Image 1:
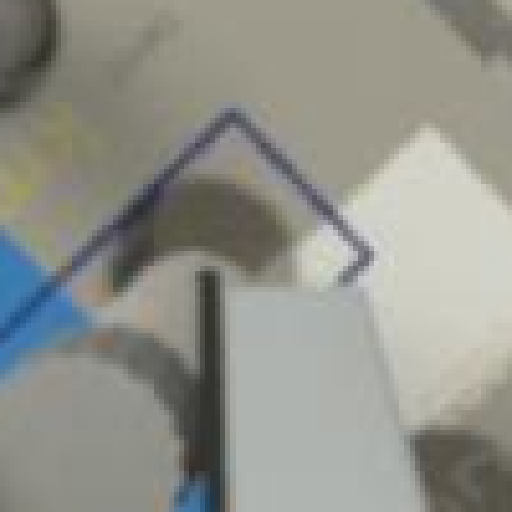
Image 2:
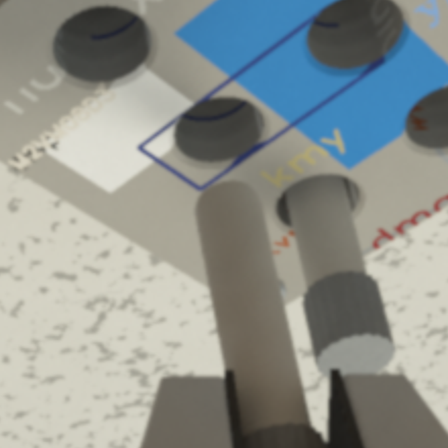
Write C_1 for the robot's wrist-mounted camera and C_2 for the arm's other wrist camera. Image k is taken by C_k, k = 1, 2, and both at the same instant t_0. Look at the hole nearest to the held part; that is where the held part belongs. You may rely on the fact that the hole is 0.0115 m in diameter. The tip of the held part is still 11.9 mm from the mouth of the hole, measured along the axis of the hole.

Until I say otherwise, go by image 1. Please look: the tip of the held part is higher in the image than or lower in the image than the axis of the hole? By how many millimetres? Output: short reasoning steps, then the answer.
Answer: Tip at [196, 319], hole at [202, 276]
Gap along the axis ≈ 11.9 mm
Pushed straight in, it lands at [218, 291]
Its miss has a component of 14.2 px toward the bottom of the picture
Scale that way ≈ 16.21 px/mm
Offset = 14.2 / 16.21 = 0.9 mm
Answer: 0.9 mm lower
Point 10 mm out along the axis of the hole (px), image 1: [183, 299]
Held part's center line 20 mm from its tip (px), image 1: [149, 374]
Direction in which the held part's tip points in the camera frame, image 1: [0.14, -0.14, 0.98]
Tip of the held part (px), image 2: [226, 201]
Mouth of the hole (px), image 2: [219, 134]
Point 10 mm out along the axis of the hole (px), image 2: [231, 194]
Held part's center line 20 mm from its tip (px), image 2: [254, 335]
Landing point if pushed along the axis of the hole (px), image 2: [212, 129]
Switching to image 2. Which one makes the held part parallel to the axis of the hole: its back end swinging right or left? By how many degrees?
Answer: 0 deg
